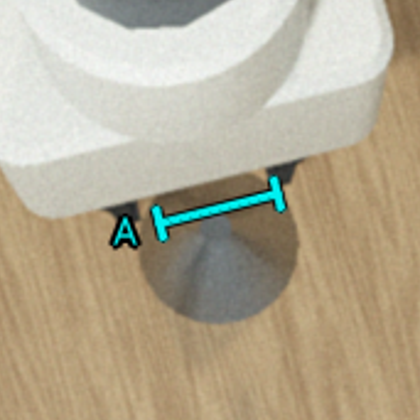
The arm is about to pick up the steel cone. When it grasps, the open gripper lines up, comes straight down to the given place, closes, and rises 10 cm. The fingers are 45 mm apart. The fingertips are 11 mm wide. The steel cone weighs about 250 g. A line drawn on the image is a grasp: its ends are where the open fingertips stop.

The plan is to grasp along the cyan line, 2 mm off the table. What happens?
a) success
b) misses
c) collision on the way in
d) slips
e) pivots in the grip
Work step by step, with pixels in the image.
Open fingertips: [159, 223] and [277, 193]
Way in: a finger hits the steel cone at [160, 232].
Answer: c
